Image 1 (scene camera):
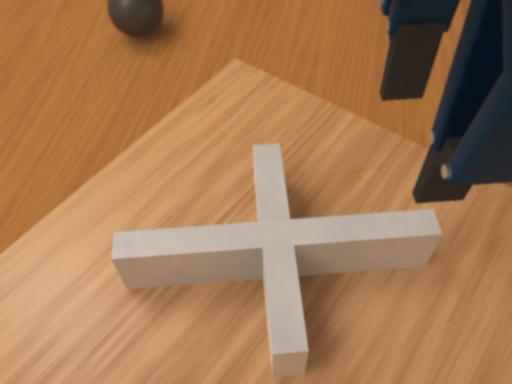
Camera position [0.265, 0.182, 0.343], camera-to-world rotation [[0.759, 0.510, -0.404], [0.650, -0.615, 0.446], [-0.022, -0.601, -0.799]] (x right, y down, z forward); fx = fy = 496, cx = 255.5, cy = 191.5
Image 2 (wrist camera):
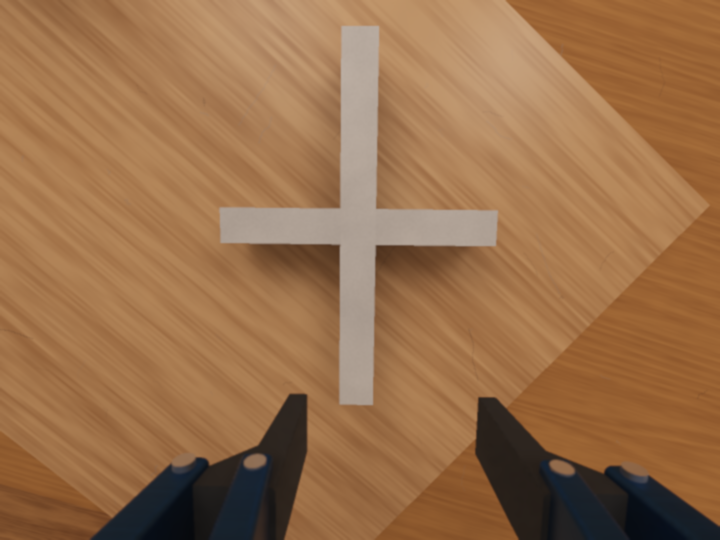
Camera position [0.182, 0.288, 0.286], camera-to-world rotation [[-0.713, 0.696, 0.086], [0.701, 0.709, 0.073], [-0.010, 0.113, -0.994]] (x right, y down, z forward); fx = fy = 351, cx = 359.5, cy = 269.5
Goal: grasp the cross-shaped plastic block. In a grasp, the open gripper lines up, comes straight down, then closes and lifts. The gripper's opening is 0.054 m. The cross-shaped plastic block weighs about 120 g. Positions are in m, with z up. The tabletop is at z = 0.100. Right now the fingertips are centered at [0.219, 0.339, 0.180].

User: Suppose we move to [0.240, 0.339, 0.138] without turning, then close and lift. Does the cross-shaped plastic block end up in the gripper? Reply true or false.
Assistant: false

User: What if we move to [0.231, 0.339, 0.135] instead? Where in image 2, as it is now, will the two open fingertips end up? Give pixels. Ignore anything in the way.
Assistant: [304, 385] and [424, 387]

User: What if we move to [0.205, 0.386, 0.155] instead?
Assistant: [426, 443] and [562, 446]
